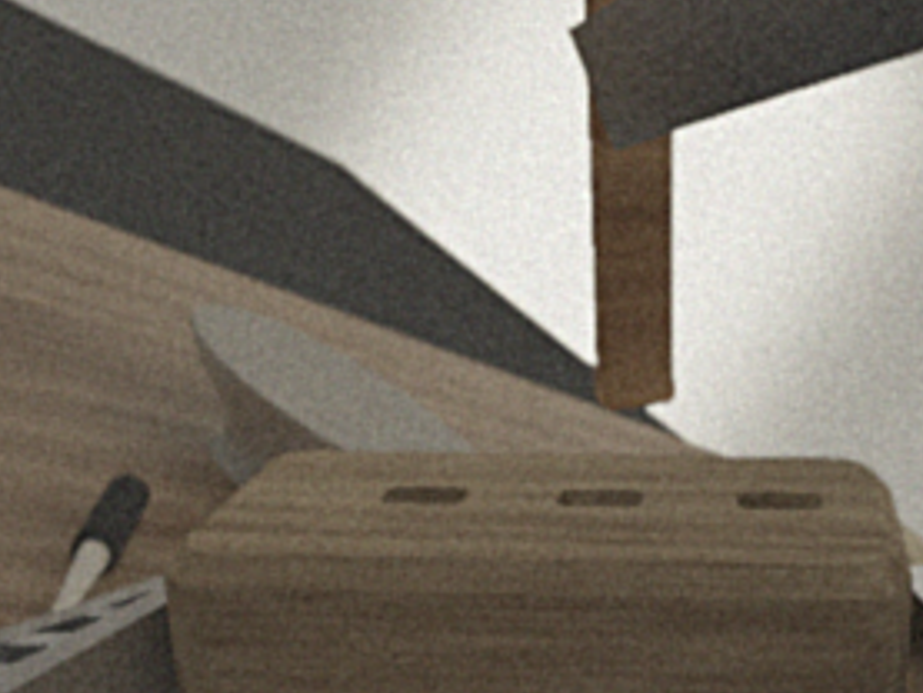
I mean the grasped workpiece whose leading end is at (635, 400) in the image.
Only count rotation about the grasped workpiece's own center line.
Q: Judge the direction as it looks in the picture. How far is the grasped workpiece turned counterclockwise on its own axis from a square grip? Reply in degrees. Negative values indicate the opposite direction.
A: 15.8
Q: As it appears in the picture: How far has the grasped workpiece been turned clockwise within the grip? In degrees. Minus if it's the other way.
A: -15.8
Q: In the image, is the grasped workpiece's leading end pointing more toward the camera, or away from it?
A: away
